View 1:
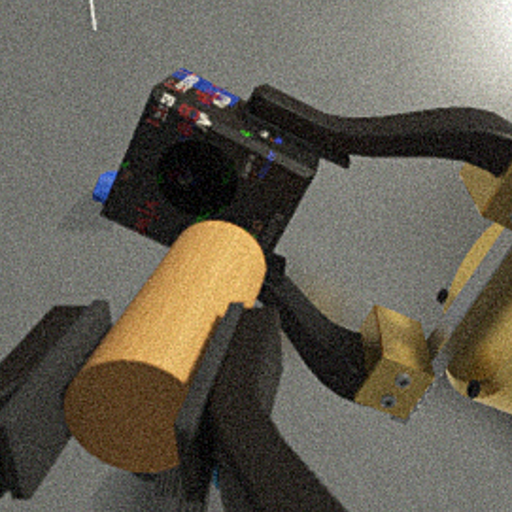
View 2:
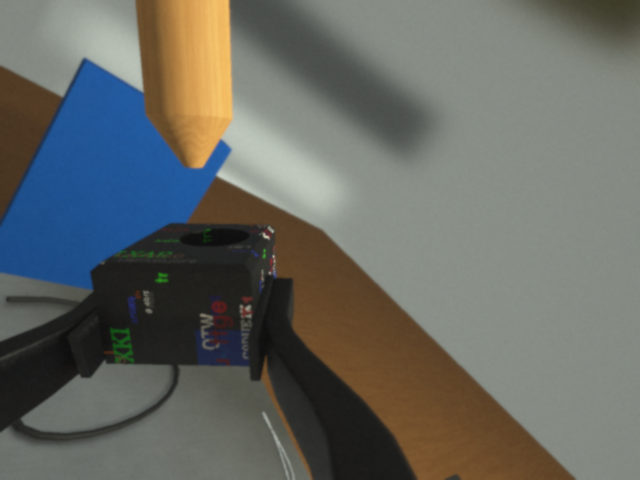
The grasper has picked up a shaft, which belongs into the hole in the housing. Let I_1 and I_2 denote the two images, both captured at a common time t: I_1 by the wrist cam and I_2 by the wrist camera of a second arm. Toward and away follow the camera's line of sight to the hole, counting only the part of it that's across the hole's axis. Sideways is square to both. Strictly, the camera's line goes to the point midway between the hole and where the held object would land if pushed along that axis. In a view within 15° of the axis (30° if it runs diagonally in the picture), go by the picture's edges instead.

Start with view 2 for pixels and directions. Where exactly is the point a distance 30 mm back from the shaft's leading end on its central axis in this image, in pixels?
(184, 13)
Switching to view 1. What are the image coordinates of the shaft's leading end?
(230, 241)
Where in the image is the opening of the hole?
(196, 179)
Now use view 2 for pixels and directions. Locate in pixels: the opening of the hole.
(215, 236)
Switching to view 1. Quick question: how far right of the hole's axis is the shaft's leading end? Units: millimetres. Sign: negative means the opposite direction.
12.6
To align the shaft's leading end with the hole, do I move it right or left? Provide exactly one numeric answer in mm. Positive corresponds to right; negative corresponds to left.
-12.6
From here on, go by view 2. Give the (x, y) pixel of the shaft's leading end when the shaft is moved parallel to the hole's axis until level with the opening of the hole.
(200, 251)
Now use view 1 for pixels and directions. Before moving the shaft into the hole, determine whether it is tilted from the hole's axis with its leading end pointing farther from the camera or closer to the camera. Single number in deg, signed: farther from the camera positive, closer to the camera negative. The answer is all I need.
1
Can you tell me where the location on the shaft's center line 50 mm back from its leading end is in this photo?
(146, 396)
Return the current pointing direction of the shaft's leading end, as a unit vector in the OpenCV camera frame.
[0.01, -0.39, 0.92]
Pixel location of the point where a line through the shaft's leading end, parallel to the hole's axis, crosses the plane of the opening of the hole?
(248, 205)
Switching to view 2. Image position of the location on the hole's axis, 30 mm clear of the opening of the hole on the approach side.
(207, 119)
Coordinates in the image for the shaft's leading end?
(193, 167)
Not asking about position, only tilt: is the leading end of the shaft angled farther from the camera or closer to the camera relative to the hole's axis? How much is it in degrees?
closer, 1°
